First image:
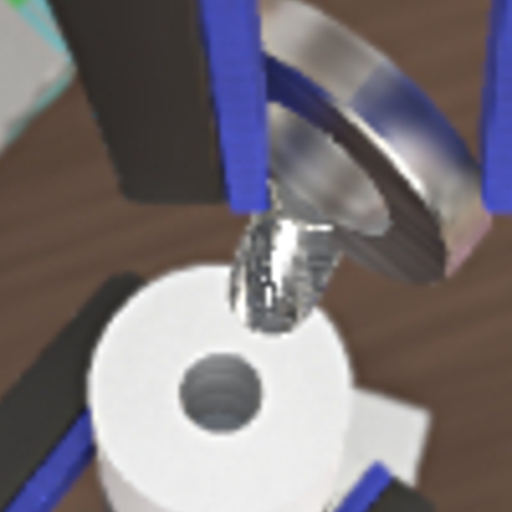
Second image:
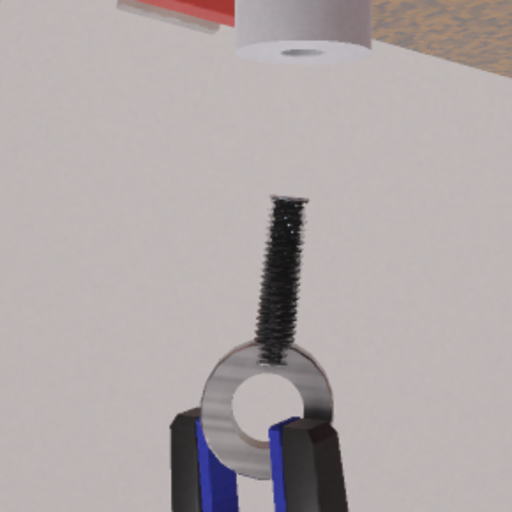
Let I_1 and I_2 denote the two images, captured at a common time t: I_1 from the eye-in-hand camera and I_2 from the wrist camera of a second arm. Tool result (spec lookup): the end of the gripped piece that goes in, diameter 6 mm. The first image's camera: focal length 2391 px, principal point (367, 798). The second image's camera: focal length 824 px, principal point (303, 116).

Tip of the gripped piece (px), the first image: (270, 293)
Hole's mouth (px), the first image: (221, 392)
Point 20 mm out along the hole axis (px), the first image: (225, 303)
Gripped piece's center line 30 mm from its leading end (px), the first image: (337, 140)
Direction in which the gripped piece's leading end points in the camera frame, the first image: [-0.16, 0.07, 0.98]
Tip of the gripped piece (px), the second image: (289, 196)
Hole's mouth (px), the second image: (303, 53)
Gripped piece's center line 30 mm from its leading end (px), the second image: (267, 412)
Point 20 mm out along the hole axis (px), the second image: (303, 195)
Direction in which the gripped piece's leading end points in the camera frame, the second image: [0.10, -0.99, 0.09]
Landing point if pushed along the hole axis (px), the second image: (289, 56)
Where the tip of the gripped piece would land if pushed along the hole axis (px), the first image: (261, 383)

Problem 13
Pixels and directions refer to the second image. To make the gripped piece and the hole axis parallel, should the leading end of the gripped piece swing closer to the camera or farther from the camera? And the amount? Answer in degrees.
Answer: Farther, 1 degree

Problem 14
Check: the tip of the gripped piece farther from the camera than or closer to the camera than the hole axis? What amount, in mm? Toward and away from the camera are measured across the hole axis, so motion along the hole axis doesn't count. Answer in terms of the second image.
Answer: Farther, 2.4 mm

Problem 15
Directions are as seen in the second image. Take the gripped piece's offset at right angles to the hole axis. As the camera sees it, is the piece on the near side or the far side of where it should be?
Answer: the far side

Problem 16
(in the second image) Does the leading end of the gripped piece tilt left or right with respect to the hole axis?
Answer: Right

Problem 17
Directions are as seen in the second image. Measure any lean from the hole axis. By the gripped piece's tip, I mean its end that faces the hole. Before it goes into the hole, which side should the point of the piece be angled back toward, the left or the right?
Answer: It should be angled back toward the left.

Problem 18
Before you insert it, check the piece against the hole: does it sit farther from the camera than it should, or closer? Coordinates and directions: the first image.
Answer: Farther
